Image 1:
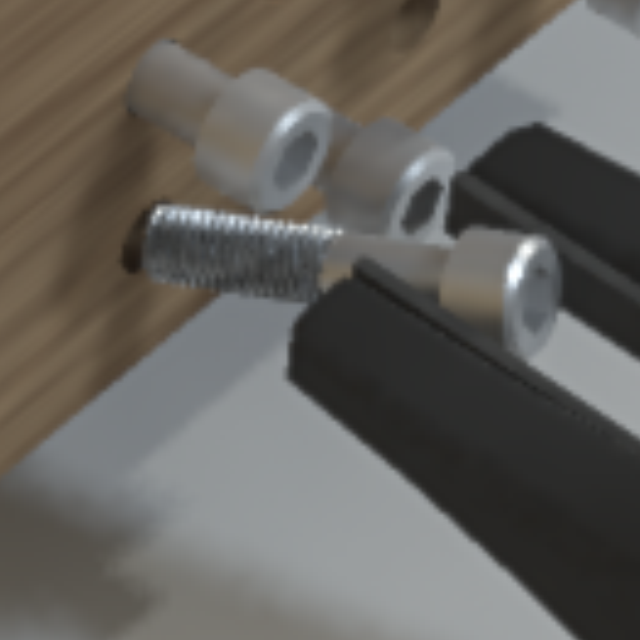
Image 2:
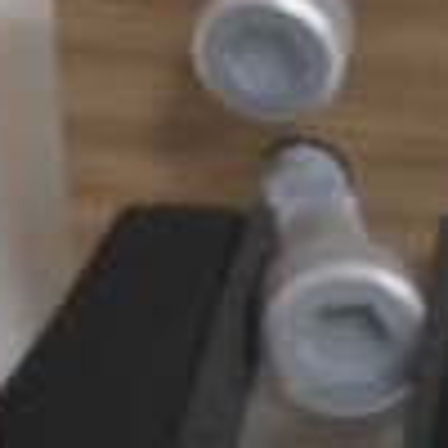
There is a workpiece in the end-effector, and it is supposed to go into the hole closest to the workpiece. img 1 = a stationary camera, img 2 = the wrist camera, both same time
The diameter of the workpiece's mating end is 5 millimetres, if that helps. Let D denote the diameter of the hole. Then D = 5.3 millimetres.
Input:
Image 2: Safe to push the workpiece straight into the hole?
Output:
No. Tilt the workpiece's back end 9° left and 18° farther from the camera, pivoting on its tip. Then push it straight in.
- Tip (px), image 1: (159, 242)
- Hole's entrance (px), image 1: (147, 236)
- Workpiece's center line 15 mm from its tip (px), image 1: (373, 275)
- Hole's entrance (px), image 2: (306, 176)
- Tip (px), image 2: (304, 184)
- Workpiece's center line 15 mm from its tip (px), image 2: (326, 266)
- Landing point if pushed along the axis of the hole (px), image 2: (306, 176)
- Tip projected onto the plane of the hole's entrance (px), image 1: (148, 235)
